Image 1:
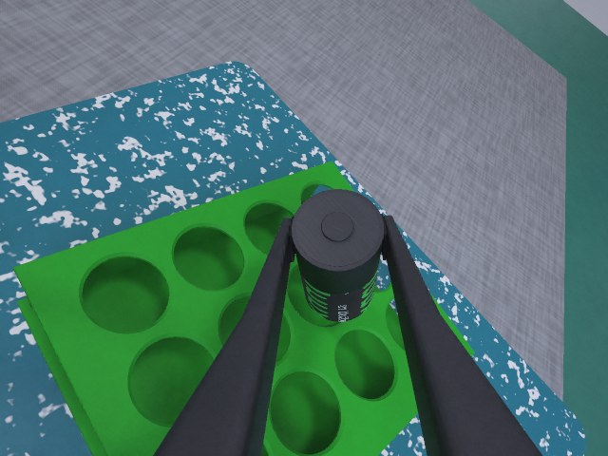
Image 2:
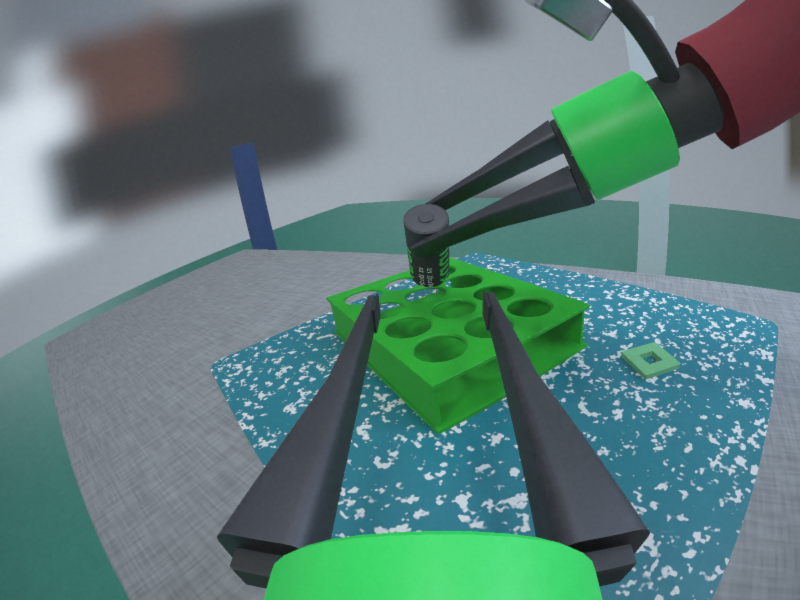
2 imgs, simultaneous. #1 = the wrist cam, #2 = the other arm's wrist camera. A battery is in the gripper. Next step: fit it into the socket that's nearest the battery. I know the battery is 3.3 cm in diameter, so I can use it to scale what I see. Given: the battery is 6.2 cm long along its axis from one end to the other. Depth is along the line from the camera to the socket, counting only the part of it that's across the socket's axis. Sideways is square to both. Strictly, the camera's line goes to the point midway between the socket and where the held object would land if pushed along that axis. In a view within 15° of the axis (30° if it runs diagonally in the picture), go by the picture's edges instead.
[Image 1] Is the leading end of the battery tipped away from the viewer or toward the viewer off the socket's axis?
Away
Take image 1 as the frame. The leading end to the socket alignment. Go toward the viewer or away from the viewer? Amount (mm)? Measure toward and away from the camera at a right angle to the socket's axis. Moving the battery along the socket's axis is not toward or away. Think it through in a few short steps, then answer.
Image 1: leading end at (338, 288), socket at (319, 292)
Image 2: leading end at (429, 272), socket at (425, 293)
Let g be the gap along the axis, d the offset away from image 1's camera, and s the offset downward in image 1
s ≈ 4.5 mm
In image 1 it looks 8.3 mm out along the axis: 0.61 g + 0.79 d - 0.01 s = 8.3
In image 2 it looks 17.6 mm out along the axis: 0.93 g + 0.3 d + 0.23 s = 17.6
Solving: g = 19.2 mm, d = -4.2 mm
Final answer: Away, 4.2 mm
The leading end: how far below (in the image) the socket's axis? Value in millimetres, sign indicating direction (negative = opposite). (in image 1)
4.5
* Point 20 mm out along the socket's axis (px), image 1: (338, 275)
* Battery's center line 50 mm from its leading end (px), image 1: (337, 241)
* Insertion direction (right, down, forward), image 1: [-0.43, 0.51, 0.74]
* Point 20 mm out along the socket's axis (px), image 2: (422, 272)
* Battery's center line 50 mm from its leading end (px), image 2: (426, 228)
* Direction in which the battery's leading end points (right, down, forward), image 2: [0.10, 0.58, 0.81]
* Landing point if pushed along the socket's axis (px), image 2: (432, 293)
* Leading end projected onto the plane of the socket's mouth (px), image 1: (320, 303)
